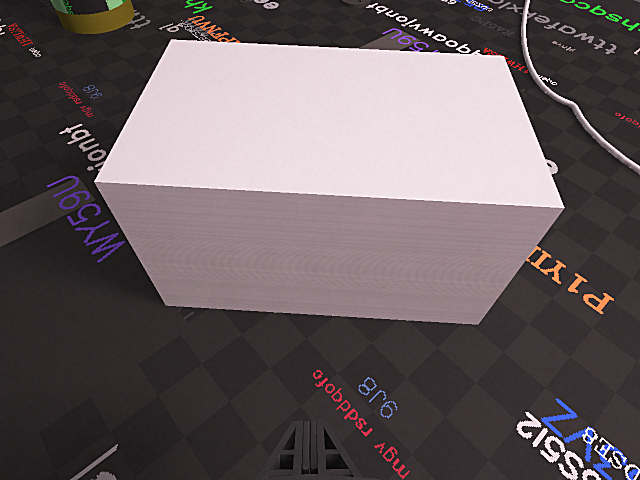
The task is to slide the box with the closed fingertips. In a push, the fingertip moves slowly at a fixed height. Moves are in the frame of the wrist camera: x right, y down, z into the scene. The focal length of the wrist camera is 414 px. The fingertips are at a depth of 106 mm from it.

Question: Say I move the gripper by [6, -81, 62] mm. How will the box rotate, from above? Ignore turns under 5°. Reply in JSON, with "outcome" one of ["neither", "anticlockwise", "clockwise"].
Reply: {"outcome": "neither"}

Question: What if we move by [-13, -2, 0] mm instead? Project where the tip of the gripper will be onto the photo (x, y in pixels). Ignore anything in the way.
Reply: [258, 438]

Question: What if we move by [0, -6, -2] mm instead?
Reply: [309, 426]

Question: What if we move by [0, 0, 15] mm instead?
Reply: [310, 419]

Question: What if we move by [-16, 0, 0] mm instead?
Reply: [246, 443]
